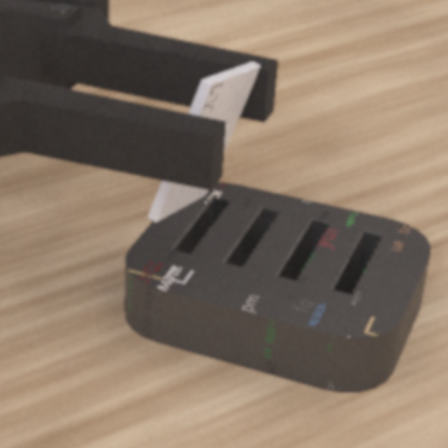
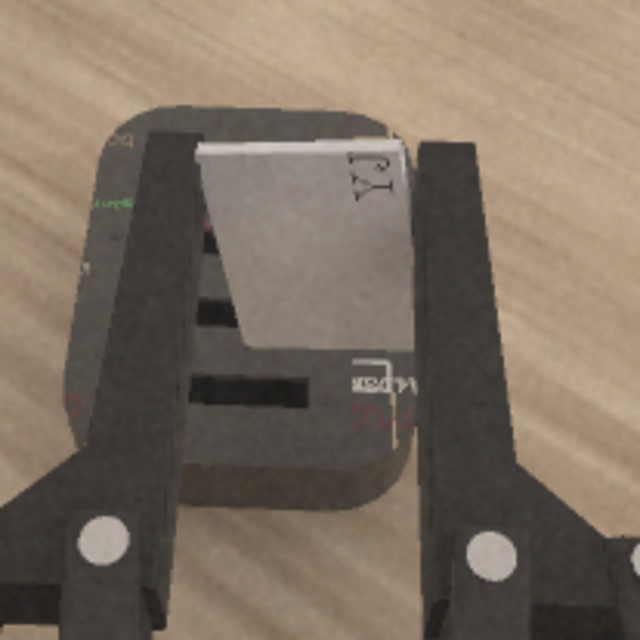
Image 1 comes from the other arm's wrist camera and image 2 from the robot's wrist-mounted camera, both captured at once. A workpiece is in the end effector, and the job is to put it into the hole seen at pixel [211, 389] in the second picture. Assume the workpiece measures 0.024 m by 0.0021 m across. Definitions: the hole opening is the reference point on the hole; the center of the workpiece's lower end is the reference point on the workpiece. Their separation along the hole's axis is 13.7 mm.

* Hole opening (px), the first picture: x=202, y=223
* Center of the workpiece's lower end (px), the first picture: x=178, y=206
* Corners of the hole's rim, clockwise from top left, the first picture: x=214, y=195, x=230, y=199, x=189, y=253, x=173, y=248
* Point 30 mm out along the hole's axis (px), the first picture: x=208, y=105
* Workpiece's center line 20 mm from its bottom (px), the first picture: x=211, y=124
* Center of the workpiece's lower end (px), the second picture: x=336, y=344
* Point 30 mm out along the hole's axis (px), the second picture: x=201, y=272
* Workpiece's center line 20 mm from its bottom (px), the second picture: x=312, y=226
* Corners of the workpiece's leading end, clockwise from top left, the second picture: x=248, y=336, x=430, y=340, x=428, y=352, x=245, y=348
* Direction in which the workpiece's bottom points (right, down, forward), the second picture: [0.17, 0.79, 0.59]
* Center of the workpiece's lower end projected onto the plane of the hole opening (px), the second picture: x=332, y=393
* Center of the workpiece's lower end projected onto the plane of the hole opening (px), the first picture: x=176, y=259
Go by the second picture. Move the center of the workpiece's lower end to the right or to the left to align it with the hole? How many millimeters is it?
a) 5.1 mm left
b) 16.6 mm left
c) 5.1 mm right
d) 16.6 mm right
b
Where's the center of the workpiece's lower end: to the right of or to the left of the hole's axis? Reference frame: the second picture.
Right
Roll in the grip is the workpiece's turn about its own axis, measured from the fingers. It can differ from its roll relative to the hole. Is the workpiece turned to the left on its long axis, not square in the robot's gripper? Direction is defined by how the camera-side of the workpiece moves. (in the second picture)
Yes
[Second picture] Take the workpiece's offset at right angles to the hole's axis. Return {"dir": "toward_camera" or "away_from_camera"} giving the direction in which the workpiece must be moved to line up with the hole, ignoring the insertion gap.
{"dir": "away_from_camera"}
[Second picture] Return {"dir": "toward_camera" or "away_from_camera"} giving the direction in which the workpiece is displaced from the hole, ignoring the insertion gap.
{"dir": "toward_camera"}
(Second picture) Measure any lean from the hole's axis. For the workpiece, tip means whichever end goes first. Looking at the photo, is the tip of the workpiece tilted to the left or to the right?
To the right.
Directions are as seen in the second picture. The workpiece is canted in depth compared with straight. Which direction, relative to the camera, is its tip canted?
Toward the camera
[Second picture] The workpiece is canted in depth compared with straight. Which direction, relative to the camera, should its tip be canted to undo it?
Away from the camera
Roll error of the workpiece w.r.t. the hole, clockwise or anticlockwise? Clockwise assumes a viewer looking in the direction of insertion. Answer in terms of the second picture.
Clockwise
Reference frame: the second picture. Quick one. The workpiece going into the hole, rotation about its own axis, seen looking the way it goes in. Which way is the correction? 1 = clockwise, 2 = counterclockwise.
2
